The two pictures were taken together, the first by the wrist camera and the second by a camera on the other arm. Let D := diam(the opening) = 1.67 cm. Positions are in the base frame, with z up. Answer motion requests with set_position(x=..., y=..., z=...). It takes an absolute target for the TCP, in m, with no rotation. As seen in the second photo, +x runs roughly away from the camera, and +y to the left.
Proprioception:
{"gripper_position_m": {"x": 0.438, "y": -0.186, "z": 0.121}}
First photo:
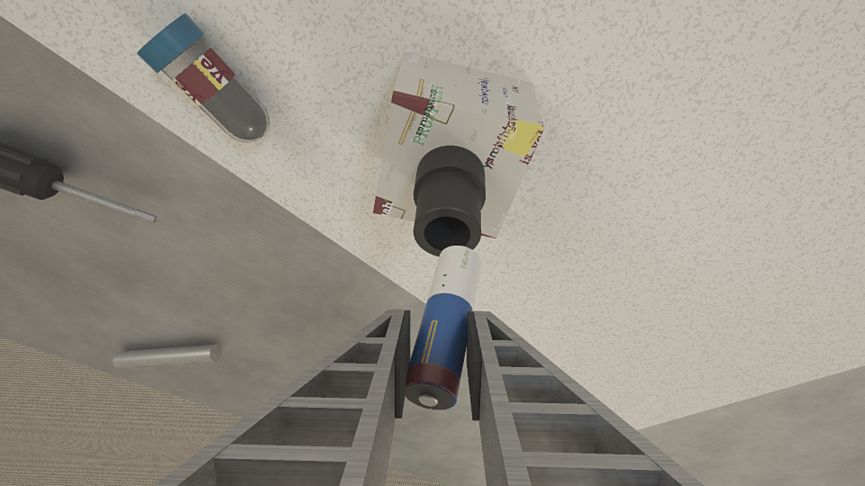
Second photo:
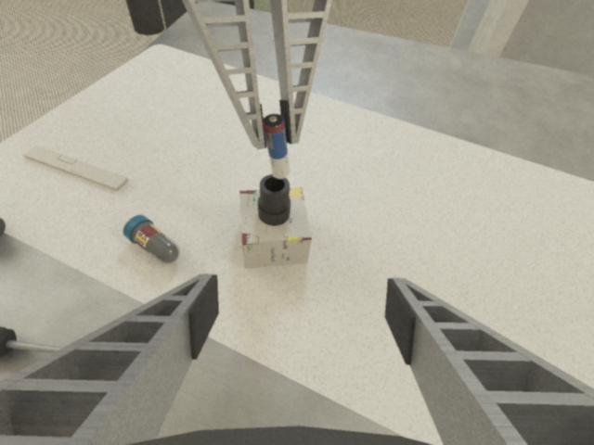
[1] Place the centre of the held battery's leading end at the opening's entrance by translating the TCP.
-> set_position(x=0.437, y=-0.181, z=0.109)
